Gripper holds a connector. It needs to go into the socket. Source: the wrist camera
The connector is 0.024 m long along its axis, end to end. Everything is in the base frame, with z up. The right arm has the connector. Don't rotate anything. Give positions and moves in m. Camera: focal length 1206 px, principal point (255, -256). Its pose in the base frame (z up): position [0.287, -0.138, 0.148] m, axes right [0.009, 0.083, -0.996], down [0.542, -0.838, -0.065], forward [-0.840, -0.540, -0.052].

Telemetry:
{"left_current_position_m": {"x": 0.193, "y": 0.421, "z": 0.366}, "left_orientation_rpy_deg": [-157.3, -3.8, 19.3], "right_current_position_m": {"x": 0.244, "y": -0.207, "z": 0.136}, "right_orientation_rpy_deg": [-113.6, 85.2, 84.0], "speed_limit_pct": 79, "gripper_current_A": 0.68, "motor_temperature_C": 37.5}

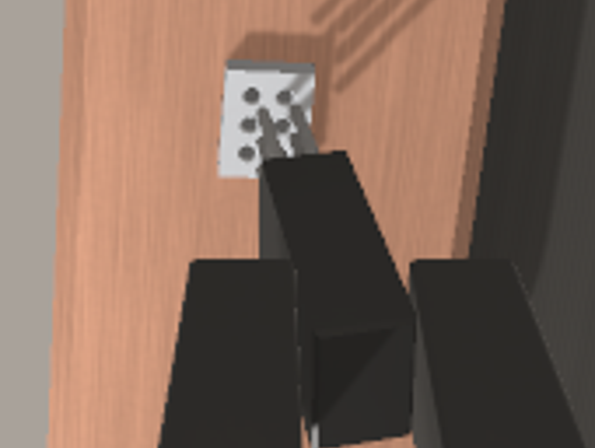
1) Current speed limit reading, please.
79%
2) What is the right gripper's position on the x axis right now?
0.244
